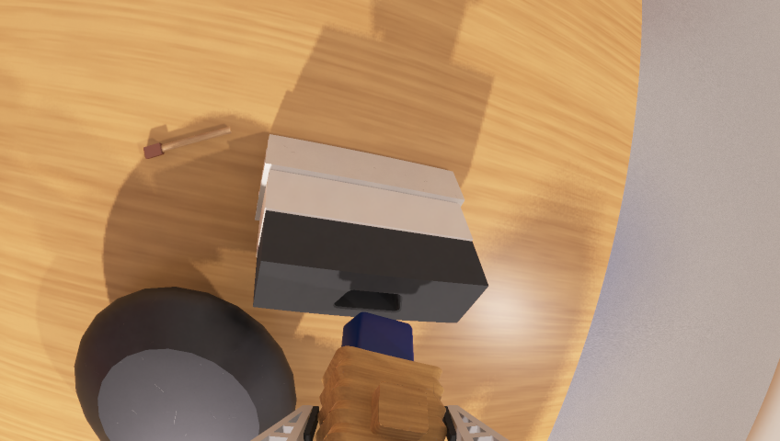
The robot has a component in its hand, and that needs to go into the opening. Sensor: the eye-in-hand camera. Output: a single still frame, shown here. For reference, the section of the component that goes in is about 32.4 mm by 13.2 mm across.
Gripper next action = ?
Tilt the component's back end 7.4° right and 12.1° away from the camera, pivoting on its tip. Roll it 2.5° counterclockwise, as seen from its back end. Shift the component 3 mm left and 6 mm away from the camera. Then push it straight in.
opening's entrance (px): [371, 301]
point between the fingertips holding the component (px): [380, 413]
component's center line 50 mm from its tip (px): [380, 425]
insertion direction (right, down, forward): [-0.13, -0.70, 0.70]
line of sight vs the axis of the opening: 56.7°
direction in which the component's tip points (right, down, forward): [0.01, -0.56, 0.83]
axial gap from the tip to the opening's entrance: 18 mm
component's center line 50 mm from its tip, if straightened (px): [398, 433]
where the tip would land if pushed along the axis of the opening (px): [376, 294]
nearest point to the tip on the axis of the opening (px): [375, 333]
